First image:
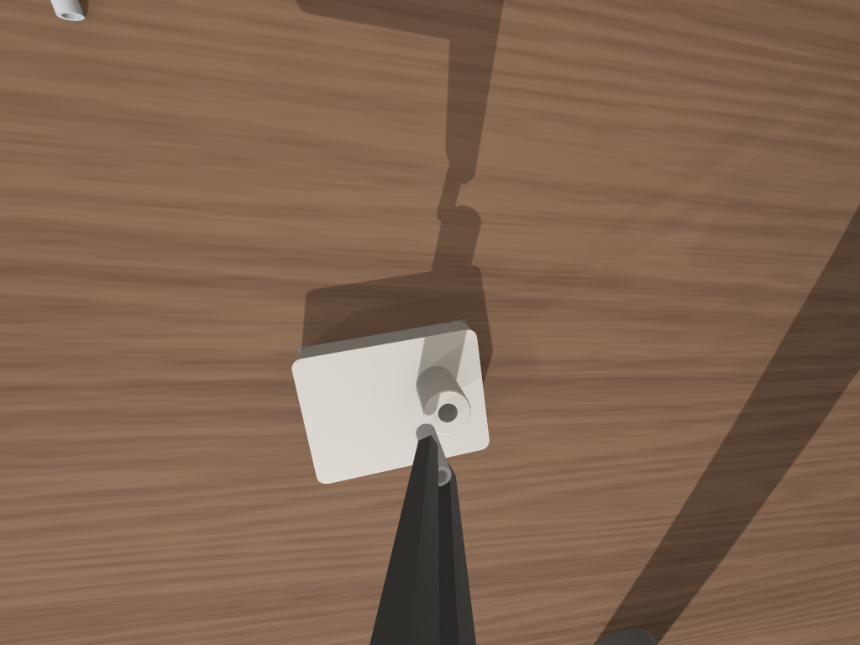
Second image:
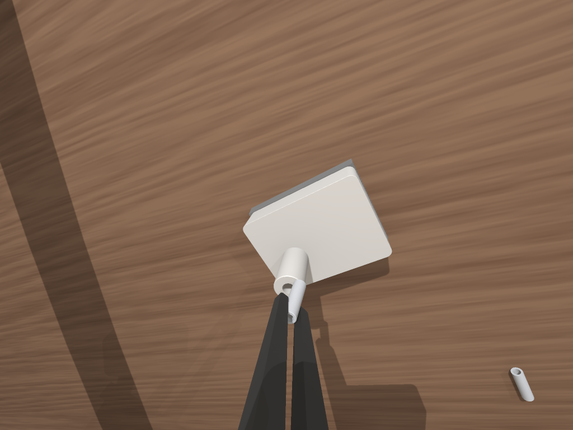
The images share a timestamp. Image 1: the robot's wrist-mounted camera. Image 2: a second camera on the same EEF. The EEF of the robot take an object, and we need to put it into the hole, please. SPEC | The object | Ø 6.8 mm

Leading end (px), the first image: (425, 432)
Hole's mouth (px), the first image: (447, 412)
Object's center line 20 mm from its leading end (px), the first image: (437, 469)
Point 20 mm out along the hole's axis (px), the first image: (460, 440)
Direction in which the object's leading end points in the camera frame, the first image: [-0.22, -0.27, 0.94]
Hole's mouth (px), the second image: (288, 288)
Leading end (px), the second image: (299, 285)
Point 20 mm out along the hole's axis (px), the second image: (282, 317)
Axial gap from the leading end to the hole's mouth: 4.7 mm
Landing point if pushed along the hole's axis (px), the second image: (300, 279)
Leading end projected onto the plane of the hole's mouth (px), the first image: (423, 426)
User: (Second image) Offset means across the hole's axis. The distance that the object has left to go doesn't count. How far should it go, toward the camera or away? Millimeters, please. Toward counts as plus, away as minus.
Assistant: -8.1 mm
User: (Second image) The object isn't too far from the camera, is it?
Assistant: No, it isn't.
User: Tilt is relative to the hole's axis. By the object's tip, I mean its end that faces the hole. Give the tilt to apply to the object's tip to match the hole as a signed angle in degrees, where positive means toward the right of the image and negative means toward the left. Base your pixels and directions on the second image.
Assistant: -5°
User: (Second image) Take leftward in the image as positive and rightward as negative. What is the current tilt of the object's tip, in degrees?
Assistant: -5°
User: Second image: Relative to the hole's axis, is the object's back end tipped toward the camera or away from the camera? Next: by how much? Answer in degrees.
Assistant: Toward, 3 deg
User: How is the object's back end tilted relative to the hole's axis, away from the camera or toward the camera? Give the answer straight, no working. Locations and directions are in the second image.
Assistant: Toward
